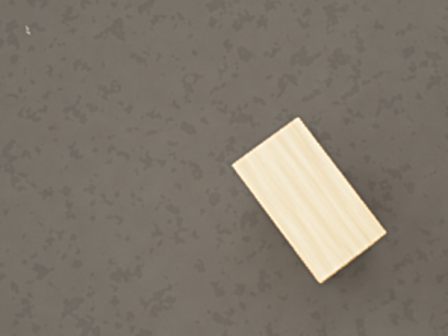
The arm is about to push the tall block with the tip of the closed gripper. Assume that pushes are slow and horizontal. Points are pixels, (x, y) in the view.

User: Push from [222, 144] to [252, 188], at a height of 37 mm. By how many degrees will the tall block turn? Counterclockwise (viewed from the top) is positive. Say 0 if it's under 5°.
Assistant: 15
